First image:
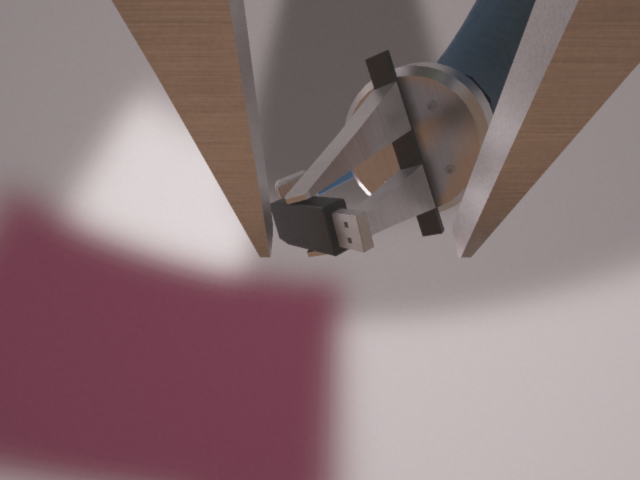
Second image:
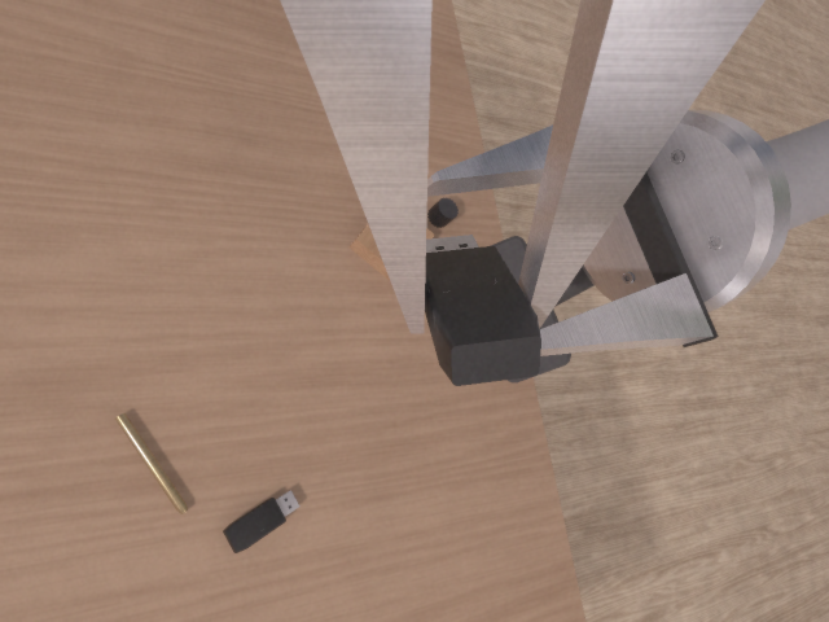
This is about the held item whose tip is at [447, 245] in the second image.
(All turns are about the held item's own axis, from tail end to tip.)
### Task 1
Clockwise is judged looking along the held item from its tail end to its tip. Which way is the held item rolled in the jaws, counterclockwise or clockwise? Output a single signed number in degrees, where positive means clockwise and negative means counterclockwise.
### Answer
-3
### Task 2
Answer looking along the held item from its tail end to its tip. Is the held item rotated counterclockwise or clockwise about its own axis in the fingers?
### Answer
Counterclockwise
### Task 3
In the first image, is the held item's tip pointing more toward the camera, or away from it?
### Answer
Toward
